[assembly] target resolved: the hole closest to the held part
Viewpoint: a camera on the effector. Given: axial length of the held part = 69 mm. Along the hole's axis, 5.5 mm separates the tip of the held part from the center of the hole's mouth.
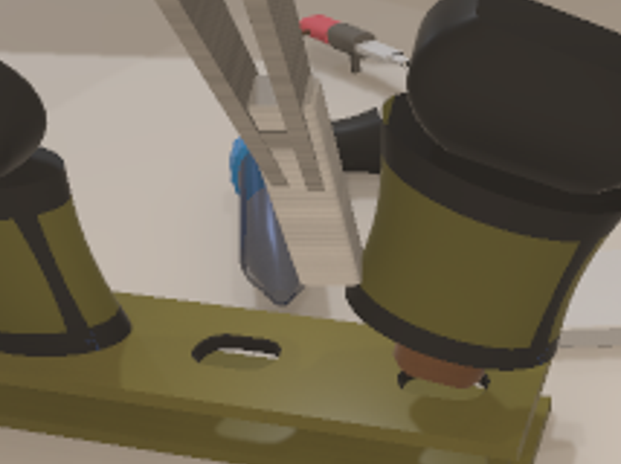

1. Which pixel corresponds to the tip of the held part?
(438, 364)
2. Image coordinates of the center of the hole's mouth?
(443, 380)
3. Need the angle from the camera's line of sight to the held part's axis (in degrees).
42°
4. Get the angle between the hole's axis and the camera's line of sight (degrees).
52°
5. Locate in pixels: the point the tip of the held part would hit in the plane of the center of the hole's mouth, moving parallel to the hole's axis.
(440, 386)
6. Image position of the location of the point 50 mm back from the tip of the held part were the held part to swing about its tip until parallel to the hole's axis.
(410, 104)
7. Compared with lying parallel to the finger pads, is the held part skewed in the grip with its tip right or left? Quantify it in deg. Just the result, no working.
Left, 19°
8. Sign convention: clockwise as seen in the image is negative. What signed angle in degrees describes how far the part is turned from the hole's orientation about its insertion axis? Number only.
11
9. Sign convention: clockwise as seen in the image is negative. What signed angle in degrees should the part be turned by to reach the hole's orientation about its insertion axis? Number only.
-11
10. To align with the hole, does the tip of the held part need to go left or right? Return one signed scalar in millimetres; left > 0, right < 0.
-0.7
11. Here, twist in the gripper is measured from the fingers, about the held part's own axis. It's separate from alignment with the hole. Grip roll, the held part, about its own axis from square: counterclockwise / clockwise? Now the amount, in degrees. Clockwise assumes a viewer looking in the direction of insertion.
Clockwise, 3°
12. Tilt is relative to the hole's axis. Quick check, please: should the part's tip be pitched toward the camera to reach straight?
Yes
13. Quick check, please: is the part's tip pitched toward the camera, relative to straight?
No
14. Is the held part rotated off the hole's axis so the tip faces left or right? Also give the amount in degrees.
Left, 17°
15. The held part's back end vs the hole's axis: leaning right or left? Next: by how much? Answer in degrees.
Right, 17°
